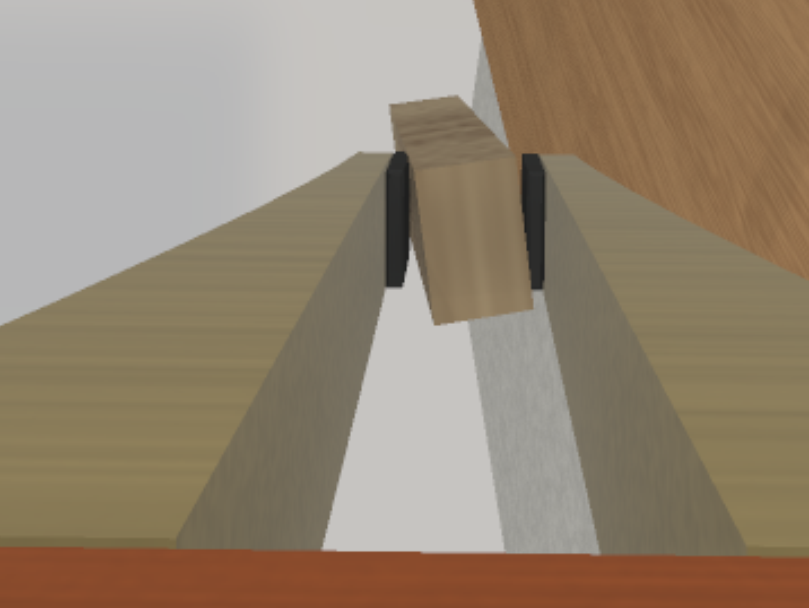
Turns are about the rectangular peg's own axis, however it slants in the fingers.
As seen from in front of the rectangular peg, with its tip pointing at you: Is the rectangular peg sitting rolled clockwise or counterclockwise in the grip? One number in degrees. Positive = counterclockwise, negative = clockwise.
-7.8
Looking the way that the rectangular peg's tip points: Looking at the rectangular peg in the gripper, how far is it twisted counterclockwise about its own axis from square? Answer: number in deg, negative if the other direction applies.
+7.8
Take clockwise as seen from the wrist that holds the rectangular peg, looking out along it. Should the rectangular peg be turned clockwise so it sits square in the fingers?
yes
